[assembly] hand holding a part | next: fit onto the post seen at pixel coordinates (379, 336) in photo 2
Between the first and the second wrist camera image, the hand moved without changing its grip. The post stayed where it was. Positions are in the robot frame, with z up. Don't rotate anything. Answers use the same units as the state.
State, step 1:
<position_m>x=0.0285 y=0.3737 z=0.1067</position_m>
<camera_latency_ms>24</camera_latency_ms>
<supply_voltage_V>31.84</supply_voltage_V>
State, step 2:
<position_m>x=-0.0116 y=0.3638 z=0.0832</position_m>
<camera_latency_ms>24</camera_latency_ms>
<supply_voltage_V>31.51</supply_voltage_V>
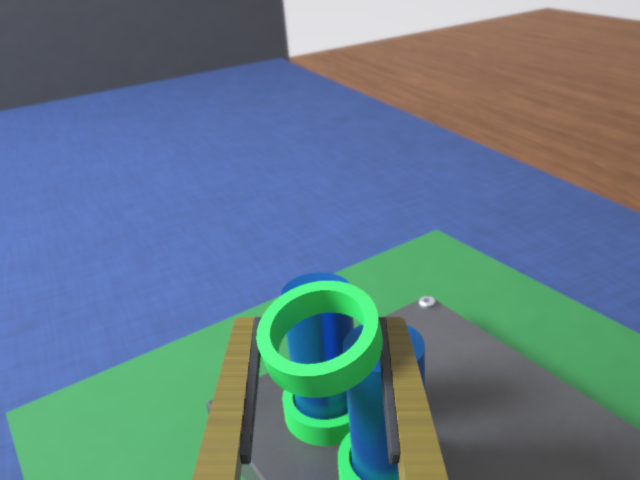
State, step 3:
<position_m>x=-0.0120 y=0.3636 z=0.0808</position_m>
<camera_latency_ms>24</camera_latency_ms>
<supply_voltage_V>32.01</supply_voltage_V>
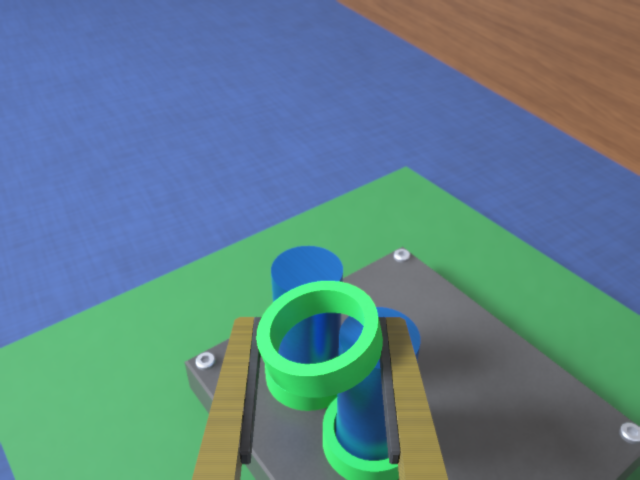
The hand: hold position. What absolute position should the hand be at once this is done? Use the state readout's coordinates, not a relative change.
x=-0.0120 y=0.3636 z=0.0808

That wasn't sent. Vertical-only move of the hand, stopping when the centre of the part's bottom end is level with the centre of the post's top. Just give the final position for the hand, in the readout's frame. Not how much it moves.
x=-0.0120 y=0.3636 z=0.0762

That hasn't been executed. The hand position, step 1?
x=0.0285 y=0.3737 z=0.1067
